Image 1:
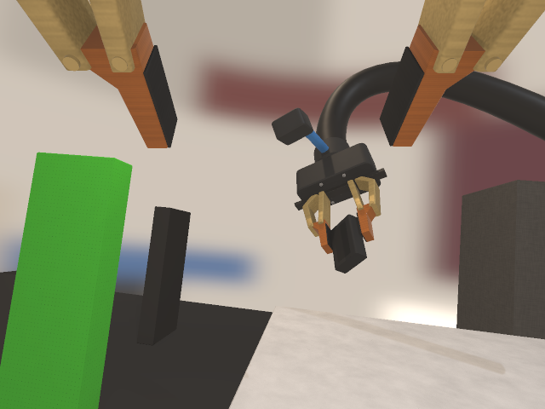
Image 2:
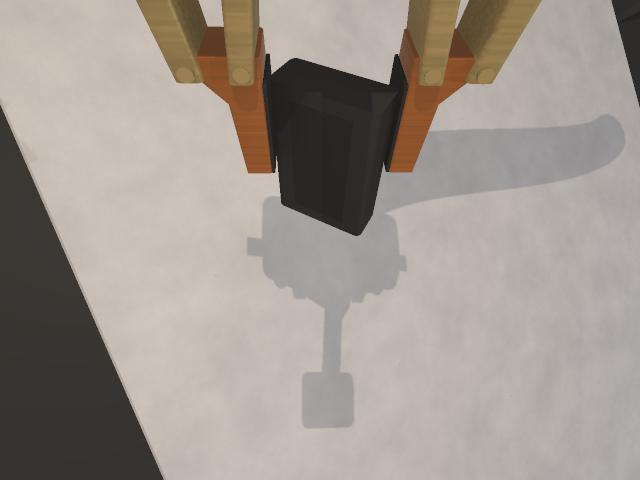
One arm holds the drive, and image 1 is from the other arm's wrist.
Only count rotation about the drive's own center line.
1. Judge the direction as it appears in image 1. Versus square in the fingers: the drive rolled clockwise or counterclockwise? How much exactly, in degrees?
30° counterclockwise
